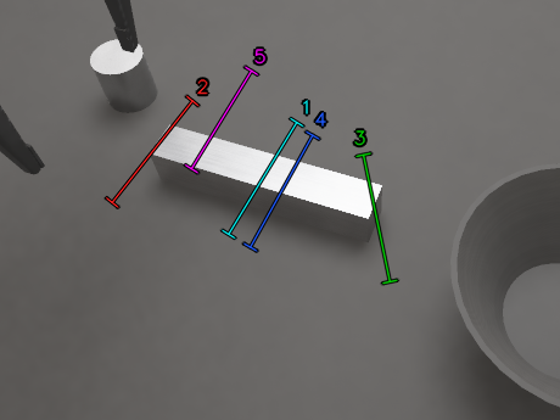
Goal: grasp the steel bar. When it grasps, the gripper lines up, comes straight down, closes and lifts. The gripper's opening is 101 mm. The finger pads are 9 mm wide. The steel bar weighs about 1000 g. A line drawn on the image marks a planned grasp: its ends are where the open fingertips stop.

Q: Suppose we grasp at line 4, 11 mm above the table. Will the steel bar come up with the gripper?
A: Yes.
